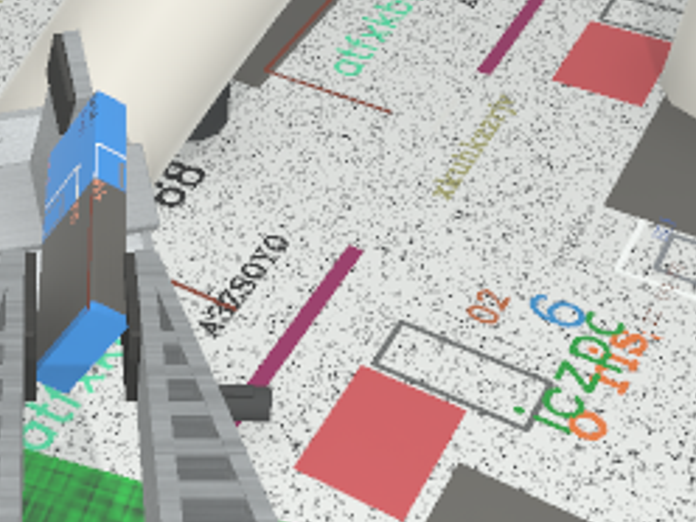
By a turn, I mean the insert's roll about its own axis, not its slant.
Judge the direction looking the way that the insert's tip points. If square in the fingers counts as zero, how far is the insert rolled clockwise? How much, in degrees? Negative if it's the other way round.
30

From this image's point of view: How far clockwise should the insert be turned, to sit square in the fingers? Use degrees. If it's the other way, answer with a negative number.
-30

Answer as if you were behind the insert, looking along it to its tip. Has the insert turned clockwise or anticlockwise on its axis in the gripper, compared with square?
Clockwise

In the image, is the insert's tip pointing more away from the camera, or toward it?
Away

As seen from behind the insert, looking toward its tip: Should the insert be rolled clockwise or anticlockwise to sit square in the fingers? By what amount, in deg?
Anticlockwise, 30°
